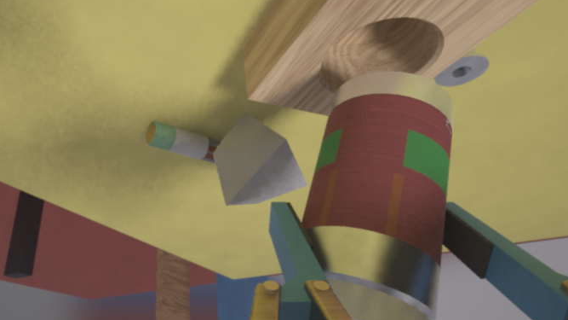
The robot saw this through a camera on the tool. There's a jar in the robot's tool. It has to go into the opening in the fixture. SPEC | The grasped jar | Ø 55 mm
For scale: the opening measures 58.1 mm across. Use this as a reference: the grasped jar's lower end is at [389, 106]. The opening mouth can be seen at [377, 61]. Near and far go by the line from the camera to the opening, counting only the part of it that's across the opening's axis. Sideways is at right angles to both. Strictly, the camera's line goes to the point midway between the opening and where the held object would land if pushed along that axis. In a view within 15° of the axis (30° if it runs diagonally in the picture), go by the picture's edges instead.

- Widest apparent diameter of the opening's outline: 123 px
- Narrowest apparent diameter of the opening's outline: 65 px
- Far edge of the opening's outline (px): [386, 90]
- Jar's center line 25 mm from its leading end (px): [382, 146]
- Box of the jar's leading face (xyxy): [336, 71, 448, 136]
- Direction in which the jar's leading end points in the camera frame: [0.36, -0.83, 0.44]
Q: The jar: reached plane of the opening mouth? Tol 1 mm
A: No
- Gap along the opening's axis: 27 mm
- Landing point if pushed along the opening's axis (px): [377, 64]
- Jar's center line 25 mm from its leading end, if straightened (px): [402, 149]
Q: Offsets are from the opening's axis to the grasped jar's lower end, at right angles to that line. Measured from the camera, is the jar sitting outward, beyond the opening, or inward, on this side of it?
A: Outward
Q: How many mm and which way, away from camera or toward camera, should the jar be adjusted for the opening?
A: 2 mm toward the camera.
